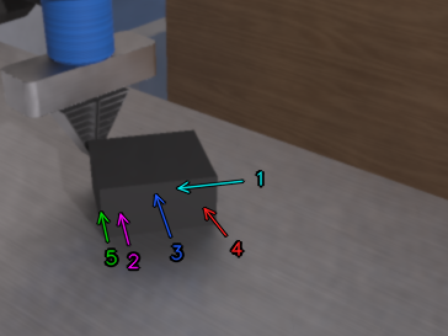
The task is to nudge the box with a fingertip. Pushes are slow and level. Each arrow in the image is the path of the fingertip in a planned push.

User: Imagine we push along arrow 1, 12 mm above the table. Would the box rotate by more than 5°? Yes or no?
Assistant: No
